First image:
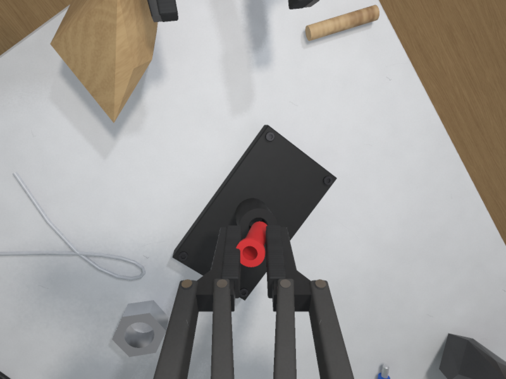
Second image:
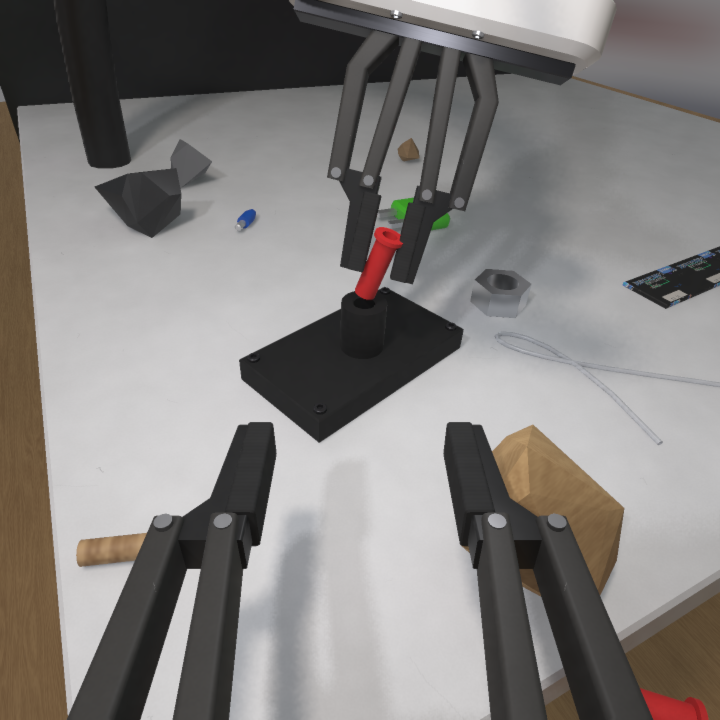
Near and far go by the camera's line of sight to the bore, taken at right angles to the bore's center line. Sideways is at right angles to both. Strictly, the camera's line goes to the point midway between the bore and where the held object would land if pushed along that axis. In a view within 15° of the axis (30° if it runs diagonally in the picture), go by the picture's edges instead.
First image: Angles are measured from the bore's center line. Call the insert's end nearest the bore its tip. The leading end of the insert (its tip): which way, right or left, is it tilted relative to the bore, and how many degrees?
Right, 16°

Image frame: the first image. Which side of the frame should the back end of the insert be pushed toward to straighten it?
Right
